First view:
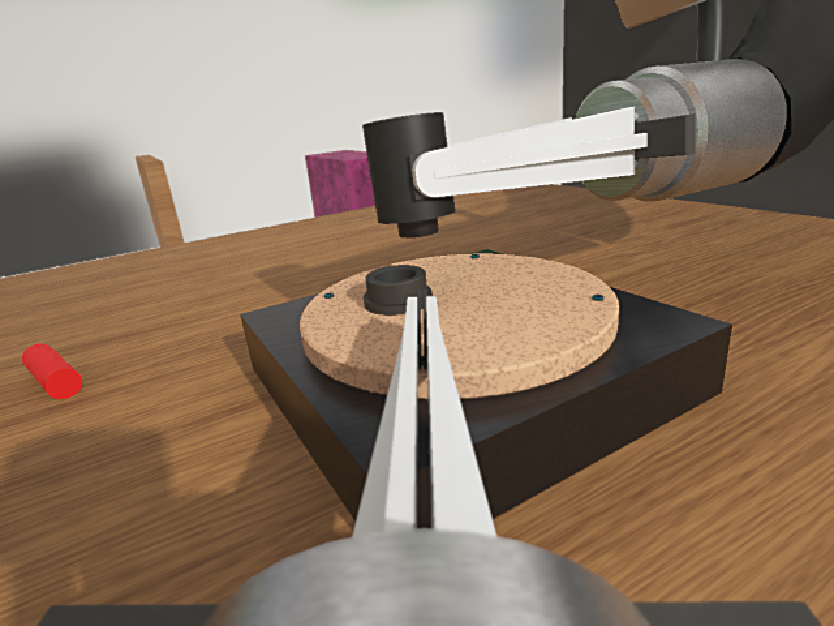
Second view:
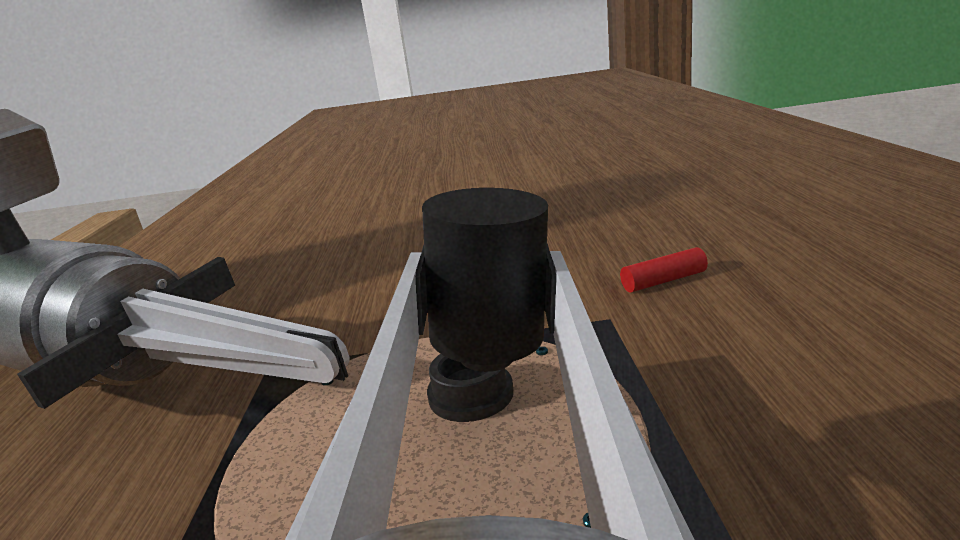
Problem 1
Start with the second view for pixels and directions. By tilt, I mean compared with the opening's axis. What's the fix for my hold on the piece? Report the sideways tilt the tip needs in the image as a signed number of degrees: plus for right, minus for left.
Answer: 6°

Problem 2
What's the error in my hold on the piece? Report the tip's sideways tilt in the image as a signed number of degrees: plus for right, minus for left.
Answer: -6°

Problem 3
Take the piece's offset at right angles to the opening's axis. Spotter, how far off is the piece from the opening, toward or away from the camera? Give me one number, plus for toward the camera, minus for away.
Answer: +17.6 mm

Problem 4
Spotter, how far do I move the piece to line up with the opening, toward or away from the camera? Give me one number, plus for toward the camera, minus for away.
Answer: -17.6 mm

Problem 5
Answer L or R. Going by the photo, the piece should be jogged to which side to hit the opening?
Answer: L

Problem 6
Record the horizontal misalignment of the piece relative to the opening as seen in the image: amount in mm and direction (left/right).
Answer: 6.9 mm right
